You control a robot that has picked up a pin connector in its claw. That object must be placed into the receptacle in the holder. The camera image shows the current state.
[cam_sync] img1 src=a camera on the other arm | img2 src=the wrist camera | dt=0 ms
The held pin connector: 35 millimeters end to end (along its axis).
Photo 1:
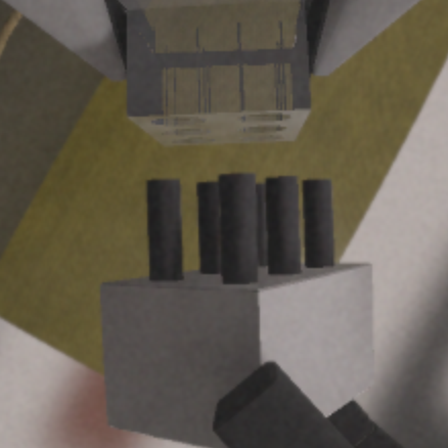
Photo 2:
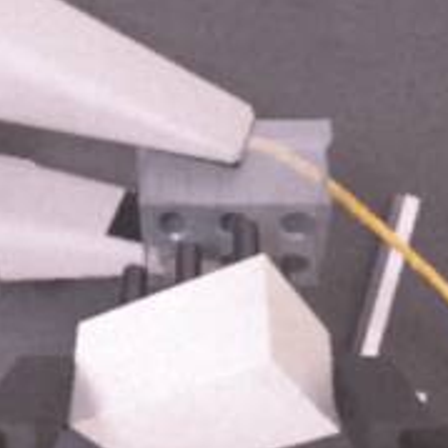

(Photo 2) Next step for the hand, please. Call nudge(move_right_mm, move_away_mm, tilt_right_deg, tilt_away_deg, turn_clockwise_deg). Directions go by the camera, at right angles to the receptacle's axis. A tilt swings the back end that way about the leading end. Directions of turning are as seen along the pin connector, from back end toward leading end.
nudge(5.7, 3.1, 0, 0, 31)

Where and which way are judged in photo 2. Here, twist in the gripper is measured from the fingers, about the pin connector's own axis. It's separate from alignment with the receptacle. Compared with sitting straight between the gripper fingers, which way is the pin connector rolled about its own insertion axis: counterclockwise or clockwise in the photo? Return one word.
counterclockwise

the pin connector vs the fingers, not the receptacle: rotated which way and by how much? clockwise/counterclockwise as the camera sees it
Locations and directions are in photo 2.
counterclockwise, 31°

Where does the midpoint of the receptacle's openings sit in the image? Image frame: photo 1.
(224, 130)

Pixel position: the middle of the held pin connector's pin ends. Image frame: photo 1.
(245, 179)

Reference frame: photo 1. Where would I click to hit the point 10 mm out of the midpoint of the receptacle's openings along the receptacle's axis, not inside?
(227, 194)

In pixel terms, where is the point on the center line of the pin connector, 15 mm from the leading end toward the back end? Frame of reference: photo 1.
(249, 280)

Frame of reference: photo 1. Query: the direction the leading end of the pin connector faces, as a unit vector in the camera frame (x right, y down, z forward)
[-0.03, -1.00, 0.08]

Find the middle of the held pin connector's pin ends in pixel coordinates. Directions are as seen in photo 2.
(205, 268)

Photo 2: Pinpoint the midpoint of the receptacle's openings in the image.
(233, 246)

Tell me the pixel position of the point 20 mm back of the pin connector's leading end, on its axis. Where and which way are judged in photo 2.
(204, 355)

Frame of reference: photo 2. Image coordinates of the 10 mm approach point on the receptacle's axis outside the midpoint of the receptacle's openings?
(234, 285)

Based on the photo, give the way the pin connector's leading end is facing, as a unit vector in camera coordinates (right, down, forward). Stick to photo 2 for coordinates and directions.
[0.00, -0.79, 0.62]

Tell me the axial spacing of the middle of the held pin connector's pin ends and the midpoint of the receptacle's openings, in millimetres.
8.2

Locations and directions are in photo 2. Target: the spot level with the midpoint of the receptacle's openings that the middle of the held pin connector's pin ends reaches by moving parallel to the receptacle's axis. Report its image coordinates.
(205, 236)

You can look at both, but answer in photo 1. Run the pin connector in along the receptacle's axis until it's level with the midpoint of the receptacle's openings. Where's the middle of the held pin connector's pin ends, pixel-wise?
(243, 125)

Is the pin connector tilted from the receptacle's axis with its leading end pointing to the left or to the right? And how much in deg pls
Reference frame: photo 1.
0°

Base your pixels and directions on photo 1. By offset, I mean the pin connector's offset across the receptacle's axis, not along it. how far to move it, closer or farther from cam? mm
farther, 5.8 mm
